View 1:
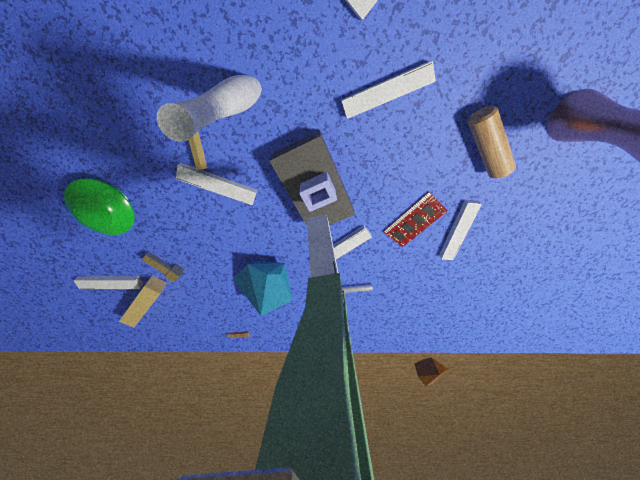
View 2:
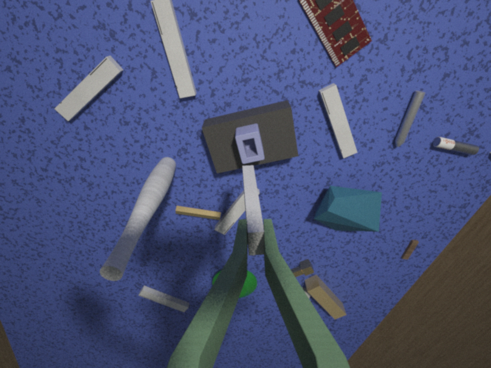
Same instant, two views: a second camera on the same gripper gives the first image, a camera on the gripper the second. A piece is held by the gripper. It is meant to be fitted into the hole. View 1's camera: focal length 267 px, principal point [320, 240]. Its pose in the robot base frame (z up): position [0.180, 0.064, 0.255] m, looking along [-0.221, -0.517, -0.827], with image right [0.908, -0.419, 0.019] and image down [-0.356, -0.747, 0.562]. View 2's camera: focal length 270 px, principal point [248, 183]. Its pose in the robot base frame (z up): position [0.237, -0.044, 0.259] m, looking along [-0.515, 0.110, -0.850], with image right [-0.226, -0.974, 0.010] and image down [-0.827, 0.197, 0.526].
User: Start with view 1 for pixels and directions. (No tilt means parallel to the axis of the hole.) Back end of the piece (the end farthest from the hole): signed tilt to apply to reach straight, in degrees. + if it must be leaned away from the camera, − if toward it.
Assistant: -2°
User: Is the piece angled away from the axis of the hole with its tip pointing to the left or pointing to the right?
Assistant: Left
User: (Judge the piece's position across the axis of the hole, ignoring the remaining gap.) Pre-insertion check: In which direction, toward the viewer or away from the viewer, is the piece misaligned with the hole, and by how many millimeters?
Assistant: Toward the viewer, 2 mm
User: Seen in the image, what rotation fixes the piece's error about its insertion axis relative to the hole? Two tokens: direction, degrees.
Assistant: anticlockwise 12
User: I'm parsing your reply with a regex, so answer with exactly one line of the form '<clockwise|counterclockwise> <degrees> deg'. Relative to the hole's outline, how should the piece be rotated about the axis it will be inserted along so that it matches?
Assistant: counterclockwise 12 deg
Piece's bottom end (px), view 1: [317, 220]
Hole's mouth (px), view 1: [318, 196]
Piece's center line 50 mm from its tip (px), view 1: [323, 267]
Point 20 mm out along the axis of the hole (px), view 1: [318, 207]
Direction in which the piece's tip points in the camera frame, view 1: [-0.08, -0.59, 0.81]
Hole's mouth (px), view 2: [250, 148]
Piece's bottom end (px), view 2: [248, 174]
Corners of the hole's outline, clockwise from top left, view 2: [242, 140], [253, 138], [257, 155], [246, 158]
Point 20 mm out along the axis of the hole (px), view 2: [250, 158]
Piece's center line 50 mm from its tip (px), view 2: [252, 214]
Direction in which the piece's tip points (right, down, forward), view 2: [-0.05, -0.48, 0.87]
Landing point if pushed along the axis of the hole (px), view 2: [247, 149]
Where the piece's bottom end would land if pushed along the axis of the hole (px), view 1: [317, 194]
